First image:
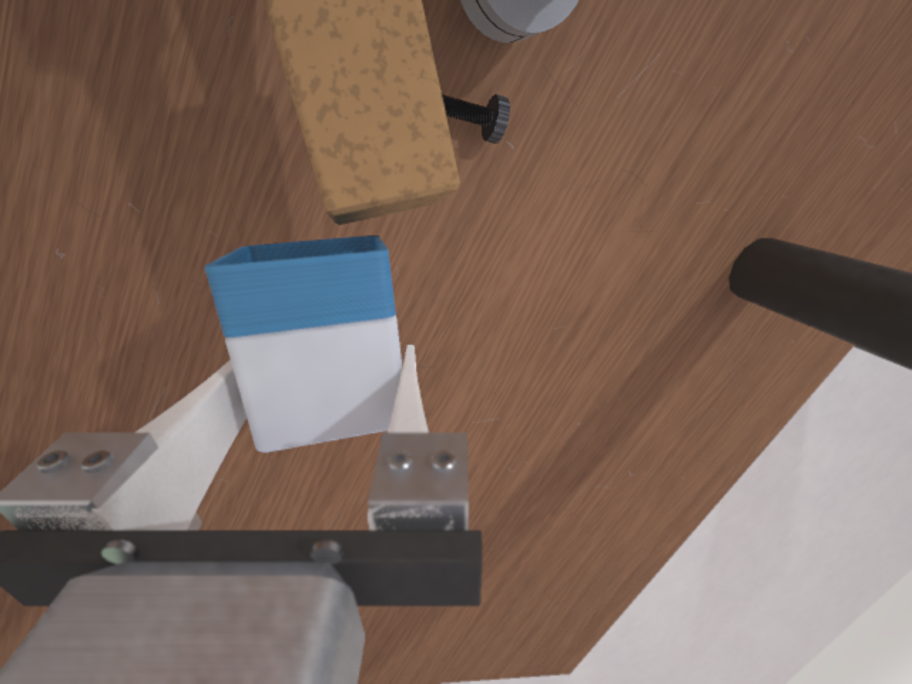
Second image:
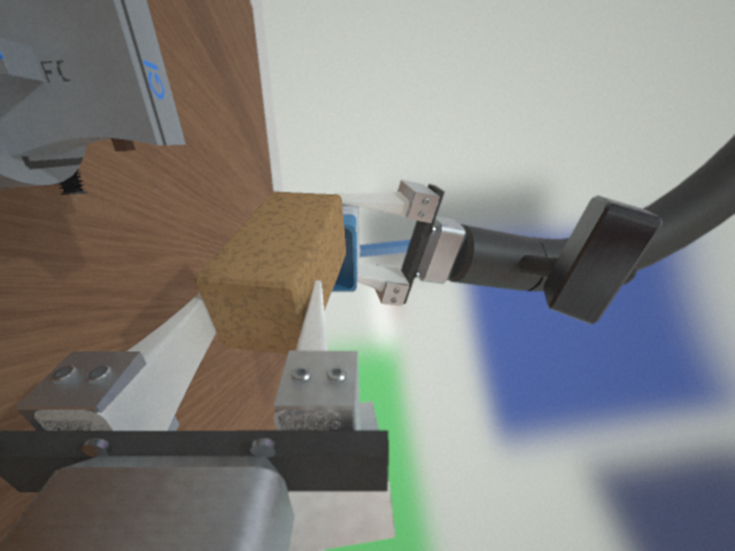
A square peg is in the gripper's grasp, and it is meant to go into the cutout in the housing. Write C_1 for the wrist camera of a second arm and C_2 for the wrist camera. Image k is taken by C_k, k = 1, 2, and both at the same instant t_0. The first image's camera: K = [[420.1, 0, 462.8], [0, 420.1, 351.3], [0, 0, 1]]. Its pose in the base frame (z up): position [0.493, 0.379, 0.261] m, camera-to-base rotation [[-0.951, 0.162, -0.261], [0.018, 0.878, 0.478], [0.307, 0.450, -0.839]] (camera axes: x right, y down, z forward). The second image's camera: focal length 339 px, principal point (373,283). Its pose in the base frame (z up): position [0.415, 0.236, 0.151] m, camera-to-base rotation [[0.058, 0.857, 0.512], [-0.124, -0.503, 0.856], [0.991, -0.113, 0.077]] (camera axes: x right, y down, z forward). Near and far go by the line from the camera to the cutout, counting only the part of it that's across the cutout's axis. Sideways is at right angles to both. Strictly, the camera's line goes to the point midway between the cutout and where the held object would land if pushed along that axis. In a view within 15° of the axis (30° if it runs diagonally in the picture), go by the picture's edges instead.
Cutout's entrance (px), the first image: (306,247)
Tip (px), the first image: (392,209)
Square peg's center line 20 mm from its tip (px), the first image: (372,133)
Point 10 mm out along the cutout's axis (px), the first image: (299,210)
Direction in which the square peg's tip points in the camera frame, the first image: [0.22, 0.94, 0.26]
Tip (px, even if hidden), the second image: (310,224)
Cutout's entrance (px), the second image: (318,260)
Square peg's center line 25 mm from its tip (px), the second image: (294,251)
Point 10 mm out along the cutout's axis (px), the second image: (316,269)
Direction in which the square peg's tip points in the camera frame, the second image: [0.14, -0.62, 0.77]
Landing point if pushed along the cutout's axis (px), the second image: (313,218)
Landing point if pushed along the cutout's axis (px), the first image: (395,239)
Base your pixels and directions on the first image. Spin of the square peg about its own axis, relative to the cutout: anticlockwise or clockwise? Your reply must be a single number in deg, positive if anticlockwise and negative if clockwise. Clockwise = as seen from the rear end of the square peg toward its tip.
0
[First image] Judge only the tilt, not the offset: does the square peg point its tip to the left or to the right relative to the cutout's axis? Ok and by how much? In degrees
8 degrees right
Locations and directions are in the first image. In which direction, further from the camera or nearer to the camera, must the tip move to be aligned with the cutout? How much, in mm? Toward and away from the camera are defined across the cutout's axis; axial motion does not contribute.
0.4 mm nearer
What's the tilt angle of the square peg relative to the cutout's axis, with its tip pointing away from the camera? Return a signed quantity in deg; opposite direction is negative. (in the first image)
-8
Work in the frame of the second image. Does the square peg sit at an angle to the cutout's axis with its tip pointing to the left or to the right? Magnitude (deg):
4 degrees right
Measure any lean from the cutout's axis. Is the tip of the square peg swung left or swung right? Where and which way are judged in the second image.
It's swung right.
